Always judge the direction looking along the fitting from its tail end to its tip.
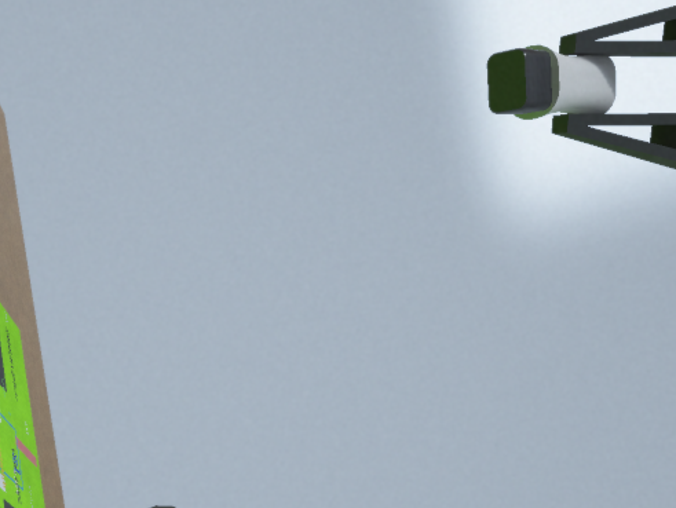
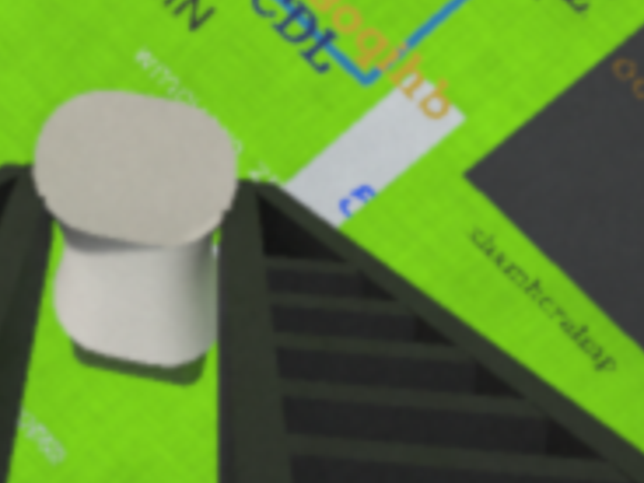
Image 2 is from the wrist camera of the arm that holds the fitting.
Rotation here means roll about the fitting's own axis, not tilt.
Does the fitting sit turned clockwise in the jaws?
yes
